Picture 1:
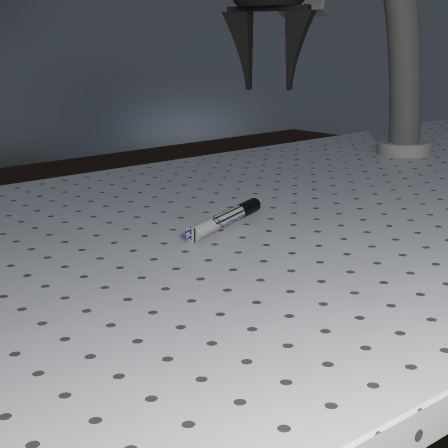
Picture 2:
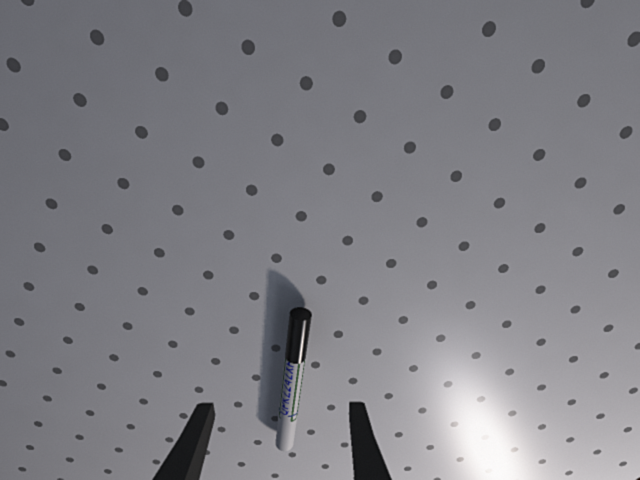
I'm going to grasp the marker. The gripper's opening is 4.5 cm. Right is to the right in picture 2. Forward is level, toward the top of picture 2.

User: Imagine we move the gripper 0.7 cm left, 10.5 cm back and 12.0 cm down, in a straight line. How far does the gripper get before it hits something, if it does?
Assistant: All the way
